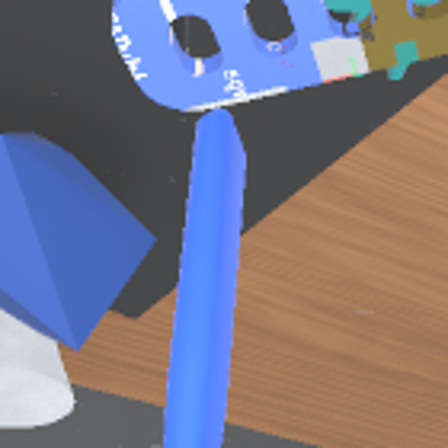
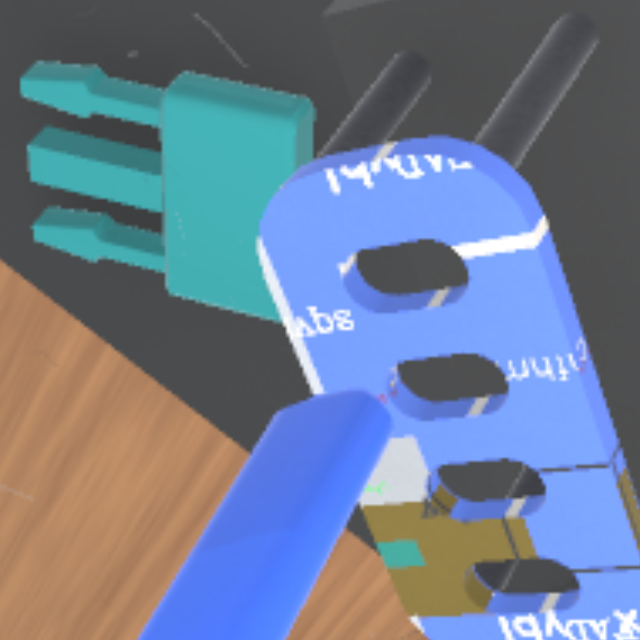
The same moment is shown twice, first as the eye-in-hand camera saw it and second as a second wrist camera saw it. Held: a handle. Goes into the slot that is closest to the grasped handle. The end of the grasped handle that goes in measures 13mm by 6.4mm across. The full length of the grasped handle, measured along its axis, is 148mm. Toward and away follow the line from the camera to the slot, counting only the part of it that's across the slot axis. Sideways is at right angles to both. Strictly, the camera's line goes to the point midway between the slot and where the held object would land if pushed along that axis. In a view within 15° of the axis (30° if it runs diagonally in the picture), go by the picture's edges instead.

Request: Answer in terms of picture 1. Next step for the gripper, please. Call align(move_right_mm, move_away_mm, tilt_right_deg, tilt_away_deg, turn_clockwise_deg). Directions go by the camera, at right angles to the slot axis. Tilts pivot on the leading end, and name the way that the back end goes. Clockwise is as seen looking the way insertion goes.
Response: align(-4.3, -0.2, 6, 6, 0)
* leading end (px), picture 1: (223, 125)
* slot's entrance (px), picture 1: (195, 45)
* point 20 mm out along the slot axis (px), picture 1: (198, 136)
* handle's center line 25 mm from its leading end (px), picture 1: (212, 239)
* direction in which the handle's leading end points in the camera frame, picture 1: [0.06, -0.86, 0.51]
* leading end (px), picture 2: (342, 408)
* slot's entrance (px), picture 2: (404, 277)
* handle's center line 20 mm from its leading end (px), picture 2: (281, 515)
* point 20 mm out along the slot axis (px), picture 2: (331, 385)
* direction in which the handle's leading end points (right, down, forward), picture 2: [0.34, -0.62, 0.70]
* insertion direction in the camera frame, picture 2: [0.42, -0.68, 0.60]
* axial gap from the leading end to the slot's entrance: 18 mm
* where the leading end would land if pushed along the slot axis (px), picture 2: (405, 312)
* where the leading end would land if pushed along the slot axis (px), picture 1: (220, 45)
